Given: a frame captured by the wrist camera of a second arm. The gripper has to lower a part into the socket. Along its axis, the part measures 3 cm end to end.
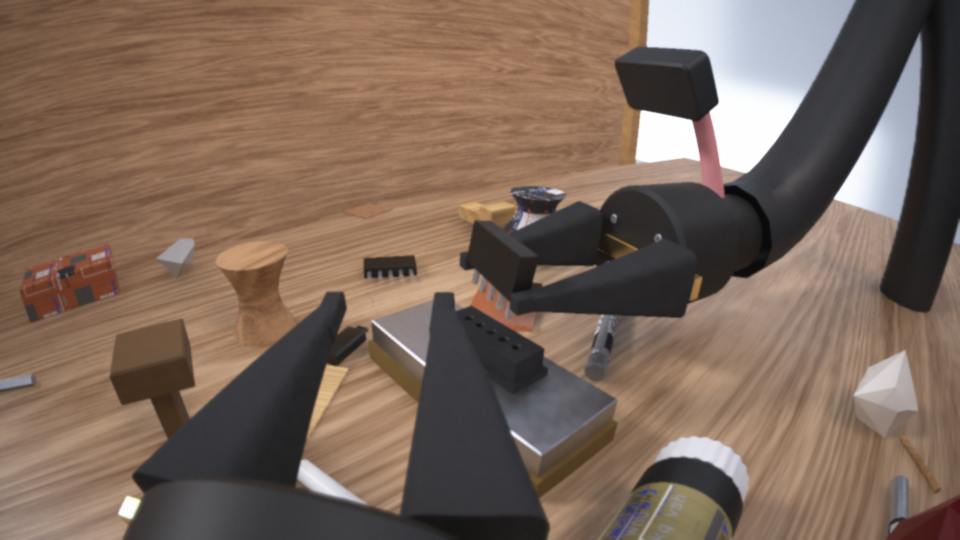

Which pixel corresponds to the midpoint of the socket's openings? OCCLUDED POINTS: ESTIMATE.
[491, 331]
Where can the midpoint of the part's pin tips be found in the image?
[490, 299]
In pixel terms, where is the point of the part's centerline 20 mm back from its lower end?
[499, 259]
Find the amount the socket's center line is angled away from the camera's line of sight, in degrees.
58
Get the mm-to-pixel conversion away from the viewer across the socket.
1.1
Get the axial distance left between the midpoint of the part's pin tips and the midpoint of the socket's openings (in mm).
14.3
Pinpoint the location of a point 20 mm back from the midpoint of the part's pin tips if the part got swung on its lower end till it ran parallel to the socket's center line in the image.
[492, 258]
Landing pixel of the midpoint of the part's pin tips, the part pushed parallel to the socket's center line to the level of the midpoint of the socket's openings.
[489, 326]
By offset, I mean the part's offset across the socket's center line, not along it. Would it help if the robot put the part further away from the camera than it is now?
No
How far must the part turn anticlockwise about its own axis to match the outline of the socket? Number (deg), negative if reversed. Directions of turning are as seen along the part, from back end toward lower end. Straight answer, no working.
13
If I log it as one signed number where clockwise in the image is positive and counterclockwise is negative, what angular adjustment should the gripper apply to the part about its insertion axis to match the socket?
-13°
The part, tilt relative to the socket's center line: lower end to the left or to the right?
left
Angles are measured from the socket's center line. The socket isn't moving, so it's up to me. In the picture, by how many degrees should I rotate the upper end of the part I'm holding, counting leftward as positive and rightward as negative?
9°
